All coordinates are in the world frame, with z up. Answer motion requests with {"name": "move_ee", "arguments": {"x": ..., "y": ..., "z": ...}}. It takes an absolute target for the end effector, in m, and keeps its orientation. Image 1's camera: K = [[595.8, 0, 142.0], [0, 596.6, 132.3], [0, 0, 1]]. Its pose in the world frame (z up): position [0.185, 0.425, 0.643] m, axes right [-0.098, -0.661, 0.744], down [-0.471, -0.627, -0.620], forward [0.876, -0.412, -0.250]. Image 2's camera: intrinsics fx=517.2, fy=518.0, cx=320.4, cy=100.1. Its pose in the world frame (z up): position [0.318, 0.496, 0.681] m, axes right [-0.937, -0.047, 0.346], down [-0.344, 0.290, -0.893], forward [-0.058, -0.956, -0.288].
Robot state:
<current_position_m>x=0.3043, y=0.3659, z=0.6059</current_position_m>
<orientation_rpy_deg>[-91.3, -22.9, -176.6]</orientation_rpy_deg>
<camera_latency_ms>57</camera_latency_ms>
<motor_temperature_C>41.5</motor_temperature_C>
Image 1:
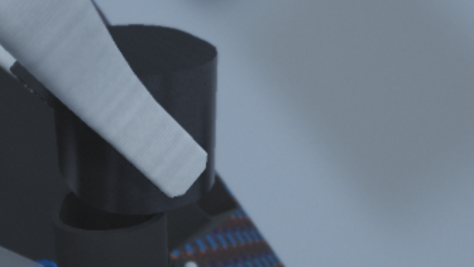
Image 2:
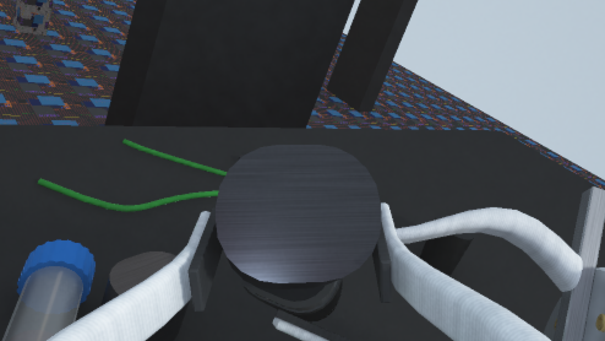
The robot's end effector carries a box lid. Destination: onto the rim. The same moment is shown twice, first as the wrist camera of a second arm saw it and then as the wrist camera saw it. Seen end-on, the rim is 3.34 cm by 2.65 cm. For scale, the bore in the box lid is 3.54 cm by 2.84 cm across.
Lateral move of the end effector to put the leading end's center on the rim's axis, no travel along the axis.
{"name": "move_ee", "arguments": {"x": 0.3046, "y": 0.3700, "z": 0.6009}}

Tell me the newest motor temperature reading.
41.5 C

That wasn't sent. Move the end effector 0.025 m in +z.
{"name": "move_ee", "arguments": {"x": 0.3043, "y": 0.3659, "z": 0.6309}}
